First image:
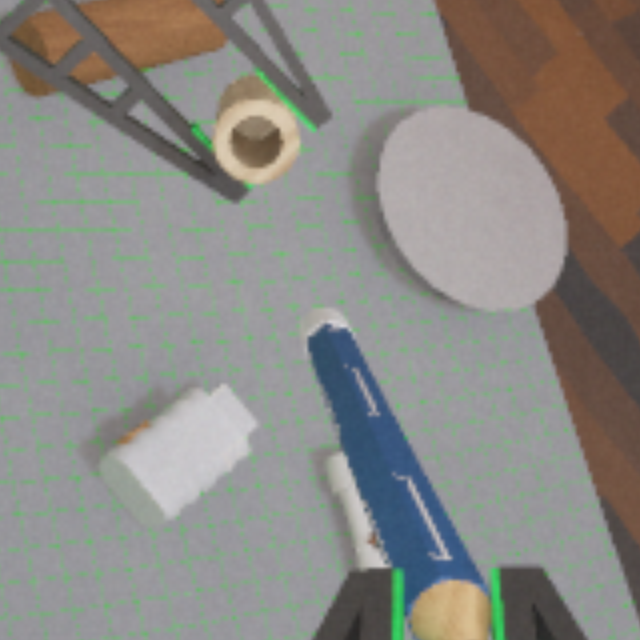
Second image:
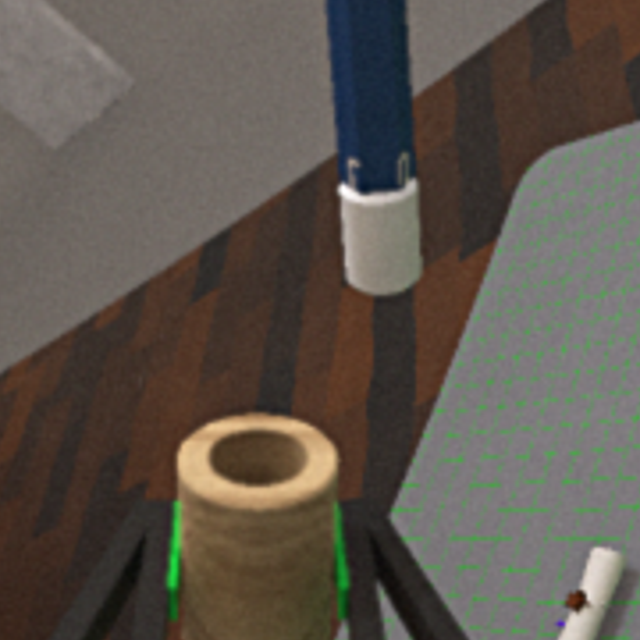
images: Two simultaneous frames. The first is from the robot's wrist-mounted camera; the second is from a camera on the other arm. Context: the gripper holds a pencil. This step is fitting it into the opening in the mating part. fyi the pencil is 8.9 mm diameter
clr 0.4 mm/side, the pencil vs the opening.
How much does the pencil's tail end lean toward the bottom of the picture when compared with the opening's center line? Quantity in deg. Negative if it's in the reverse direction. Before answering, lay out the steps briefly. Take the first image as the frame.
Leading end at [323, 329]
50 mm back along its center line: [354, 402]
If it were straight, that would be at [341, 432]
The difference has a component of 29.4 px toward the top of the picture
At about 6.22 px/mm, that's 29.4 / 6.22 = 4.7 mm
Its tail end leans asin(4.7 / 50) = 5° that way, so its leading end points toward the bottom of the picture
Answer: -5

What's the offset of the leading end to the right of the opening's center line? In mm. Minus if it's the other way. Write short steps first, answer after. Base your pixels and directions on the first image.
Leading end at [323, 329], opening at [256, 142]
Gap along the axis ≈ 1.2 mm
Pushed straight in, it lands at [322, 327]
Its miss has a component of 64.1 px right
Scale that way ≈ 5.63 px/mm
Offset = 64.1 / 5.63 = 11.4 mm
Answer: +11.4

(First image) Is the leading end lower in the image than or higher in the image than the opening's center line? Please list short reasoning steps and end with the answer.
Leading end at [323, 329], opening at [256, 142]
Gap along the axis ≈ 1.2 mm
Pushed straight in, it lands at [322, 327]
Its miss has a component of 185.8 px toward the bottom of the picture
Scale that way ≈ 5.36 px/mm
Offset = 185.8 / 5.36 = 34.7 mm
Answer: lower
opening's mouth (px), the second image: [258, 457]
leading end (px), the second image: [384, 279]
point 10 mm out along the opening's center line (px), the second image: [258, 372]
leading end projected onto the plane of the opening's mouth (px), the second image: [383, 288]

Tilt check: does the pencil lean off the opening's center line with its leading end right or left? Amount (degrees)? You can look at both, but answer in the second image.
right, 5°

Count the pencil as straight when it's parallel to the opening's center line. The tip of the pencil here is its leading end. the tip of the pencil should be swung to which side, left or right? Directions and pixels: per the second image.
left

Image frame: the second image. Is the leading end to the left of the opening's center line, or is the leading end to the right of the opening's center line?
right

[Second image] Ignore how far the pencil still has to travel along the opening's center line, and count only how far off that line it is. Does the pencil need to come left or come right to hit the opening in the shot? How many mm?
Left, 12.7 mm
